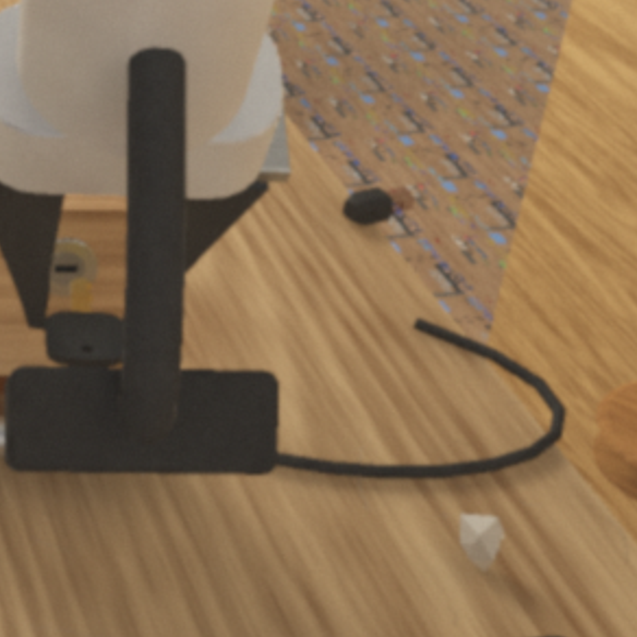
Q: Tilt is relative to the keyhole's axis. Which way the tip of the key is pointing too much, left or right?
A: It points too much to the right.

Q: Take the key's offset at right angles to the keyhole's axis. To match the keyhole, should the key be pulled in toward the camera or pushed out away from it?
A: Pulled in

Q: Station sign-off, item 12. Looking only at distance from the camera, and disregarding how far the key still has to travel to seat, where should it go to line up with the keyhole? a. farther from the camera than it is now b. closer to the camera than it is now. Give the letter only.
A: b

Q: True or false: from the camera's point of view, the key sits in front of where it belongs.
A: False

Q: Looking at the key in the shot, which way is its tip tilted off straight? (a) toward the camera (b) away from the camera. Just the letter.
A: a

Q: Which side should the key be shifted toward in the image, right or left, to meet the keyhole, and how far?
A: Left, 4.7 mm

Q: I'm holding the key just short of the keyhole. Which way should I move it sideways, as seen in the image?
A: Left.
